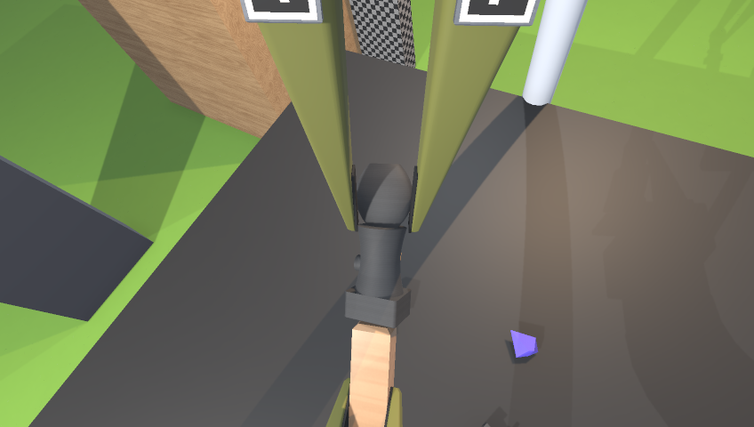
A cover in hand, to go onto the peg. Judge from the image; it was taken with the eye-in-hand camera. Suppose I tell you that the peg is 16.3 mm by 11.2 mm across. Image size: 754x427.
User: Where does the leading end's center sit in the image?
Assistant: (377, 315)
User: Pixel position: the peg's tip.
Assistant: (375, 322)
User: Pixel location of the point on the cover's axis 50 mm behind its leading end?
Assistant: (383, 200)
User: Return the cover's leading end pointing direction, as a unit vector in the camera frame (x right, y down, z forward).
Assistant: [-0.04, 0.99, 0.10]
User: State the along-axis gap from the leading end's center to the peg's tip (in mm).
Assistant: 1.6 mm
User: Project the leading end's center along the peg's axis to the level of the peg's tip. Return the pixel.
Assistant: (377, 319)
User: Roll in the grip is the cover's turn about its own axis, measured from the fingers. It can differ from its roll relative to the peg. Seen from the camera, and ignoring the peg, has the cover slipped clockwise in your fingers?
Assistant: Yes
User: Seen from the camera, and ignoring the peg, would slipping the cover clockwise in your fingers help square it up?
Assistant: No
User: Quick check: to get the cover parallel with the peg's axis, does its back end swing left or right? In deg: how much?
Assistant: 0°
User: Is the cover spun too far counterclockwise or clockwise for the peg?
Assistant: Clockwise
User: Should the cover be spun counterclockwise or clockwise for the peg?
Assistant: Counterclockwise
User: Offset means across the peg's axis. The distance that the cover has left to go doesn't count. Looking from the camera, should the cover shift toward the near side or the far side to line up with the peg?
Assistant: Near side
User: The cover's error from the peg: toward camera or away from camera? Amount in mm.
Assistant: Away from camera, 3.9 mm.
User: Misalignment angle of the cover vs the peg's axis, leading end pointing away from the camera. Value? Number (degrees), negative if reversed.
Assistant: 0
